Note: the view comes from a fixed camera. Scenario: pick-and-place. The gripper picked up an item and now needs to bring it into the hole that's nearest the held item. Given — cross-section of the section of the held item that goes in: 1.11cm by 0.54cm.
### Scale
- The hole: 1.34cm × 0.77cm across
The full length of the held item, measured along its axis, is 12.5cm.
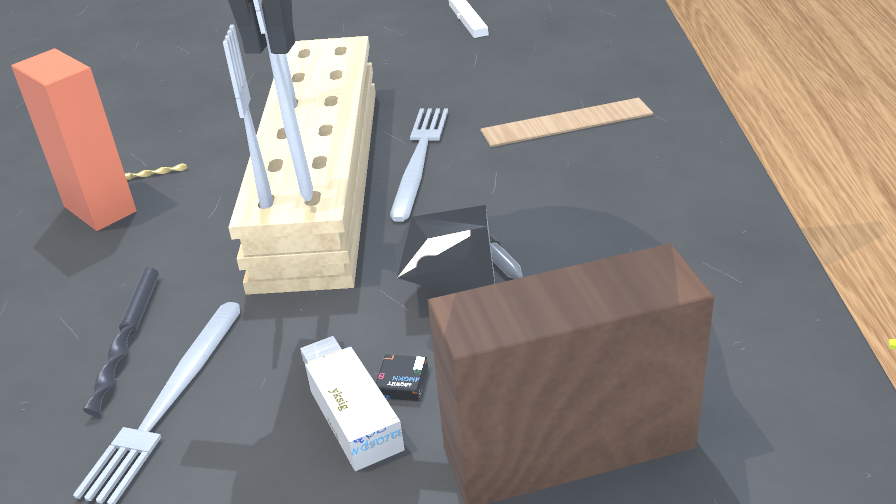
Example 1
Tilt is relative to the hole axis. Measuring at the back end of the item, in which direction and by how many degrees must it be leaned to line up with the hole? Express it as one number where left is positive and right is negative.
-3°

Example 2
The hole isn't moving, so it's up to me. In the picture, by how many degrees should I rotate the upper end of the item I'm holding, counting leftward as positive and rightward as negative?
-3°

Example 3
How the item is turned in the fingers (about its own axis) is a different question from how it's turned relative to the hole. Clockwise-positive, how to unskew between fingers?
+10°

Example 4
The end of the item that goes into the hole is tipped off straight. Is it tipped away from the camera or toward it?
toward

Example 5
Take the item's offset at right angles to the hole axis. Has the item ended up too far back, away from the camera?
No

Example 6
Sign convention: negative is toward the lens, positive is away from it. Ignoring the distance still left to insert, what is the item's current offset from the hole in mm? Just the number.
-8

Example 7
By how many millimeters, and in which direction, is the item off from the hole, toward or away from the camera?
8 mm toward the camera

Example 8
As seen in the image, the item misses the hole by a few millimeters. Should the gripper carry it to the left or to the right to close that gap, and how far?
To the right, 2 mm
